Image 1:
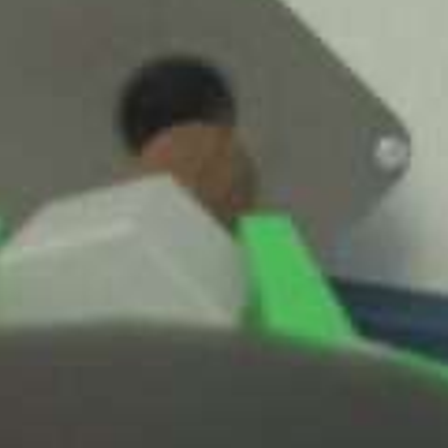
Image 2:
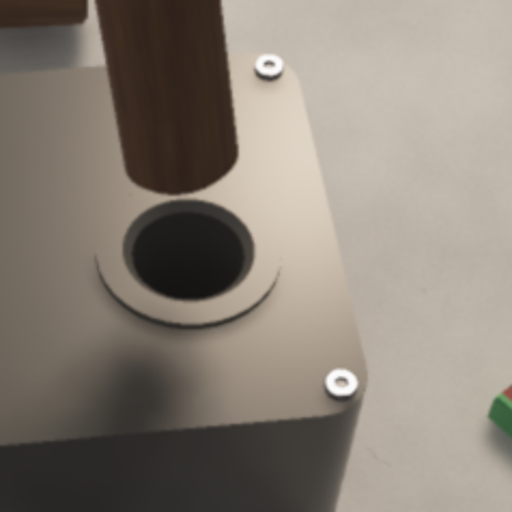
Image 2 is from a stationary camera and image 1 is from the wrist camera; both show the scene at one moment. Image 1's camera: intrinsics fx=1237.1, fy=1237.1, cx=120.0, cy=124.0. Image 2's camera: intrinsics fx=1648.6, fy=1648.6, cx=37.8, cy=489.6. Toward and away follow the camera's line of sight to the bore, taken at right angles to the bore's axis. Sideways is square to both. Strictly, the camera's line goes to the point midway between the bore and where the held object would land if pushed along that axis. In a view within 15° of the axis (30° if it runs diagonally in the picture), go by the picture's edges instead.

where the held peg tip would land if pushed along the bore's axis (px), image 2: (176, 261)
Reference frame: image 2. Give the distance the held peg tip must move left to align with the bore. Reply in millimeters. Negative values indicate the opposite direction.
-2.1
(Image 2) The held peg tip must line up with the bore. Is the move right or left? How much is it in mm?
2.1 mm right
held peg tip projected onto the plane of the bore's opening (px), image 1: (179, 140)
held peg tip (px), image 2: (182, 165)
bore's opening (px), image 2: (188, 249)
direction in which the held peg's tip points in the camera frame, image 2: [0.18, 0.67, 0.72]
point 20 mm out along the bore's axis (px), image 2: (194, 175)
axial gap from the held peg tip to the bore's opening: 25.9 mm
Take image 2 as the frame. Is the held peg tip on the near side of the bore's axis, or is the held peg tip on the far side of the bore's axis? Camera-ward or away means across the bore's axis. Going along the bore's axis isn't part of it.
near side
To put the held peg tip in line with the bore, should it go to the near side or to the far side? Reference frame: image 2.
far side
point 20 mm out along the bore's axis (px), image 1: (193, 149)
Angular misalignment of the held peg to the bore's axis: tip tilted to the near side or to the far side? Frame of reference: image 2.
near side
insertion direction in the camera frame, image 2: [0.03, 0.52, 0.85]
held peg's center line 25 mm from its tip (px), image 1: (174, 223)
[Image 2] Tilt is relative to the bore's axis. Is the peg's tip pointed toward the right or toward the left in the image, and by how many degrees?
Toward the right, 10°
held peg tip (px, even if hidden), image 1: (197, 182)
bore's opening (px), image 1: (180, 120)
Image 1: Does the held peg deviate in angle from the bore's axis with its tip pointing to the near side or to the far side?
far side
